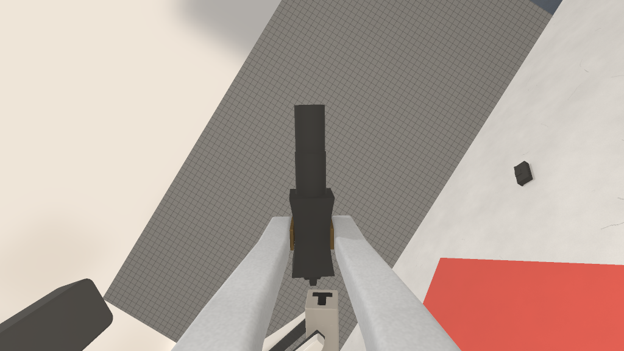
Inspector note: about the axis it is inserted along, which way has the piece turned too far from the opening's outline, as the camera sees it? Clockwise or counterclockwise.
counterclockwise
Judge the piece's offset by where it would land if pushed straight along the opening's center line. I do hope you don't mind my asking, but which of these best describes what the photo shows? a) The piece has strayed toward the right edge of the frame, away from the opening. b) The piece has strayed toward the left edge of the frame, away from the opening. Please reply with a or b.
b
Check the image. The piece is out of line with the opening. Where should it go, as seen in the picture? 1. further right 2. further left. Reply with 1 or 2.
1
